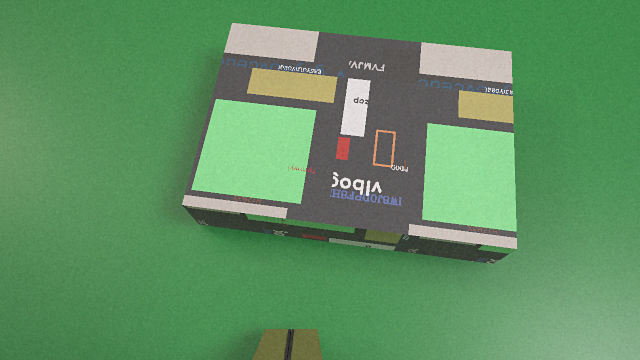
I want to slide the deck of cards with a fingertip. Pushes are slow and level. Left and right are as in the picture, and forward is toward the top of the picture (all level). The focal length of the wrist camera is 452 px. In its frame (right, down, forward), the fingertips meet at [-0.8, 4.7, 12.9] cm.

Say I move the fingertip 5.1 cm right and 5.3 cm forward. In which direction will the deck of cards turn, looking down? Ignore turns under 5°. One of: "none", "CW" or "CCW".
CCW

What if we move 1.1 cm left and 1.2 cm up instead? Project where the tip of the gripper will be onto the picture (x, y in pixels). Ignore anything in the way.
[245, 343]

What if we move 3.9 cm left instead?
[156, 346]
